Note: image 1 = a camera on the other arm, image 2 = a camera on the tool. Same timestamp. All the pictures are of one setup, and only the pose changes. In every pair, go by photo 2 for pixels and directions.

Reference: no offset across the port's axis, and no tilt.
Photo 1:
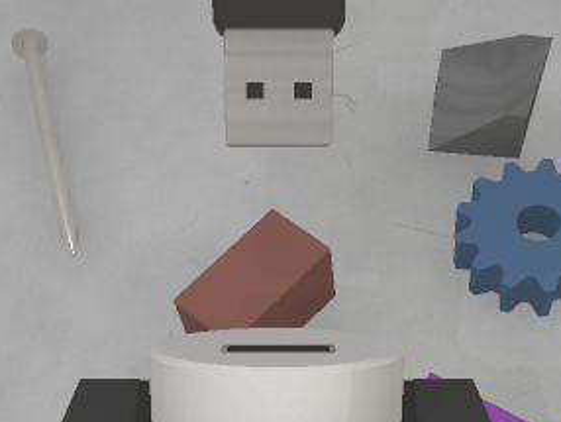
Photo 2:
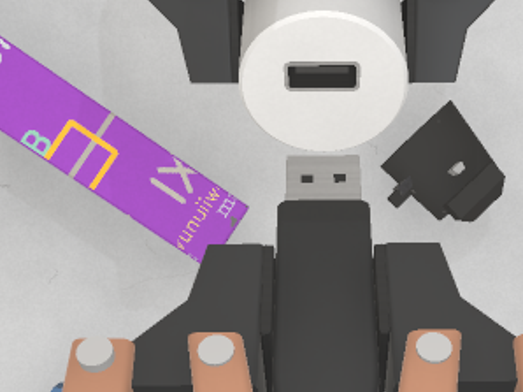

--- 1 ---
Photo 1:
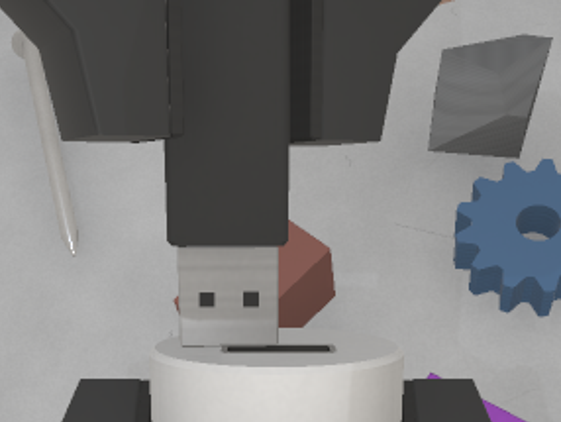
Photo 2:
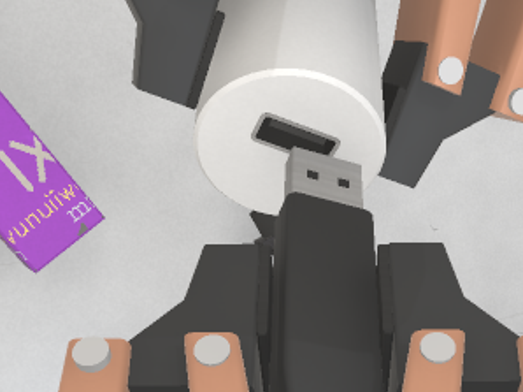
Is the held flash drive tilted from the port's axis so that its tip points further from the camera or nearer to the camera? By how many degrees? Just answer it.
0°

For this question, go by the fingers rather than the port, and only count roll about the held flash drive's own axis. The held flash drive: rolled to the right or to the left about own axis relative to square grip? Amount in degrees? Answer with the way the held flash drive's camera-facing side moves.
right, 20°

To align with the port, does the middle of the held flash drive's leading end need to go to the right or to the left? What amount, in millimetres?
left, 4 mm

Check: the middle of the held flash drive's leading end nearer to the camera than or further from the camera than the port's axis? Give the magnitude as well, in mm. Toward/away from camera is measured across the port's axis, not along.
further, 5 mm

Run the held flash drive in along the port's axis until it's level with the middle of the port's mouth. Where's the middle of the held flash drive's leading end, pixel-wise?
(323, 163)

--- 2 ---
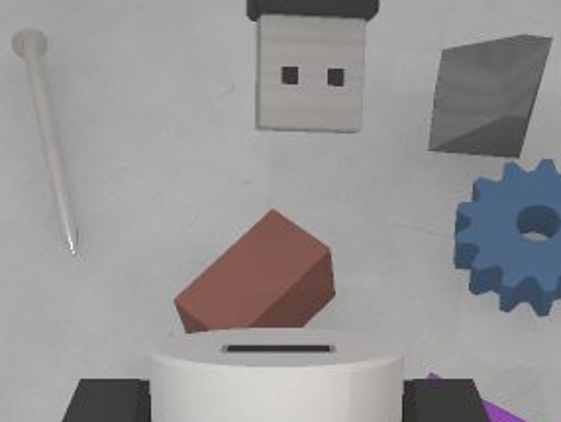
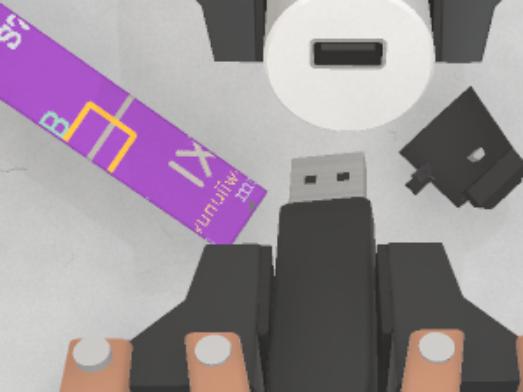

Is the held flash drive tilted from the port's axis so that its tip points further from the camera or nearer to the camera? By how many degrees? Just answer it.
0°

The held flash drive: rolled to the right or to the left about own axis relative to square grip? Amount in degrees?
left, 9°

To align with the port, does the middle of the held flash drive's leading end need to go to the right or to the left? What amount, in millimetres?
right, 3 mm

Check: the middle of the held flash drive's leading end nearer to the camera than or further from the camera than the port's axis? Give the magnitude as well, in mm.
further, 3 mm

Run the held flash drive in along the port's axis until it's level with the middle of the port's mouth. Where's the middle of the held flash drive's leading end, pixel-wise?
(329, 69)

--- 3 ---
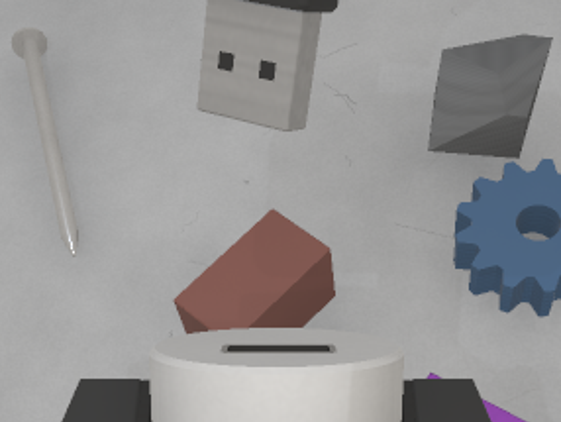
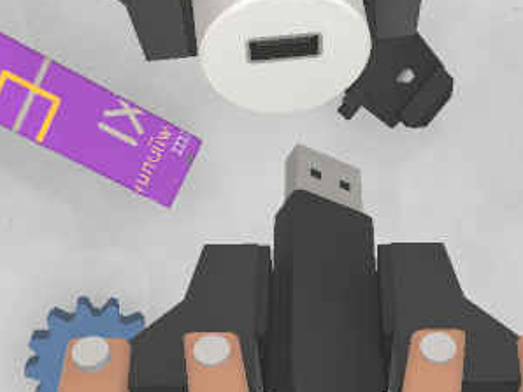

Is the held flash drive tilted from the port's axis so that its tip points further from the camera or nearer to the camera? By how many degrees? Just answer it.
further, 13°

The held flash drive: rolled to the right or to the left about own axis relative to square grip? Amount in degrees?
right, 29°

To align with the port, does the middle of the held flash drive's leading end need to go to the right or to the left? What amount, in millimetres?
left, 3 mm

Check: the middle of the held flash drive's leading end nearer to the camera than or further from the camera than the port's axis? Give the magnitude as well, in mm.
0 mm

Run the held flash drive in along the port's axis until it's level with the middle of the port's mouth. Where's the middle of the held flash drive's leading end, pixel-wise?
(301, 43)

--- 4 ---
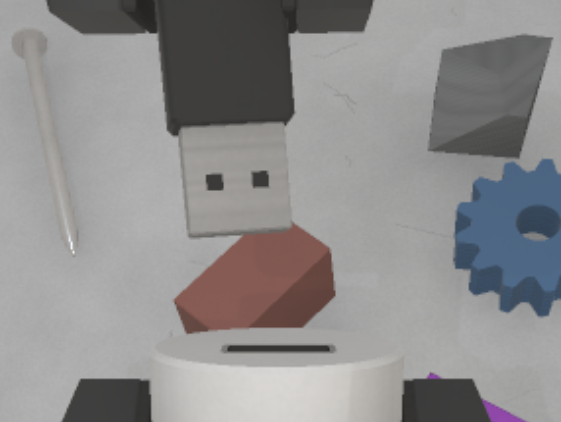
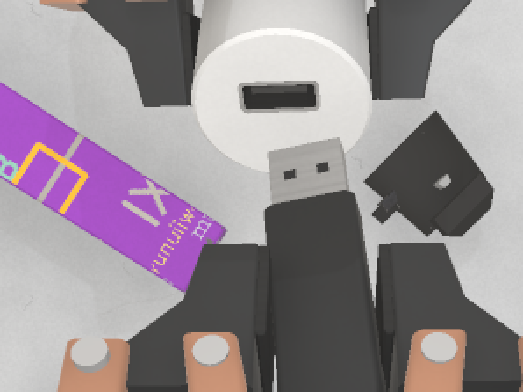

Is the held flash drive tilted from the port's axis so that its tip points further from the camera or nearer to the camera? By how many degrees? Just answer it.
nearer, 7°

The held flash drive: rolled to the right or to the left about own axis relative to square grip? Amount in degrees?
left, 11°

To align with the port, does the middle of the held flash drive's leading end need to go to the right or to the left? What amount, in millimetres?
left, 5 mm

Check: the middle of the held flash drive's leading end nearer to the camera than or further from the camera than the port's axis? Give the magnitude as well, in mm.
0 mm

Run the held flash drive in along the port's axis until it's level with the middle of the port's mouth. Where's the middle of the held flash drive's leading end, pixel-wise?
(306, 98)

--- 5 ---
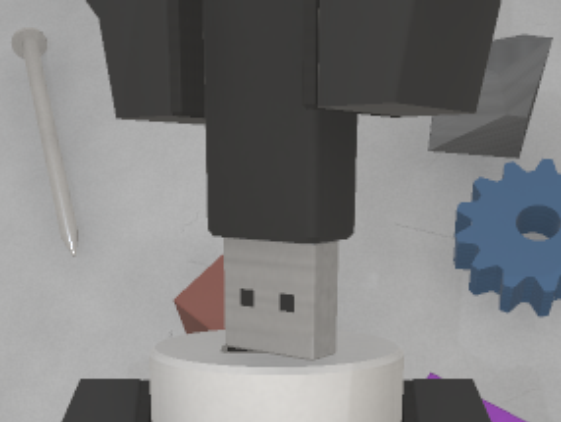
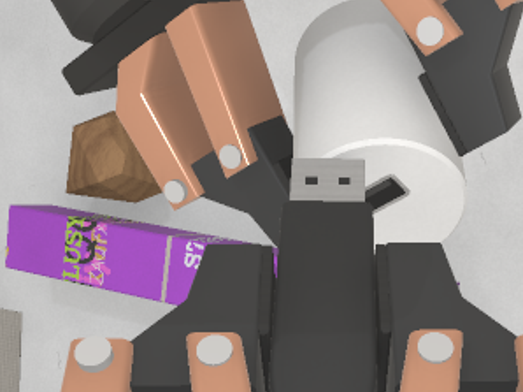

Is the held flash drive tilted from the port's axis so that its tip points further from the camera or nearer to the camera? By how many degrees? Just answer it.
further, 2°

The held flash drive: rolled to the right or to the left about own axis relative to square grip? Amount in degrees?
0°

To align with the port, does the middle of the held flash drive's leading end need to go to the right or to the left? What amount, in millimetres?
right, 7 mm

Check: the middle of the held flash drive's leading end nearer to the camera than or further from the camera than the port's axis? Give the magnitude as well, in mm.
nearer, 10 mm

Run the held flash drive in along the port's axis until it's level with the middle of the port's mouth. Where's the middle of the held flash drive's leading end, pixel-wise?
(328, 160)
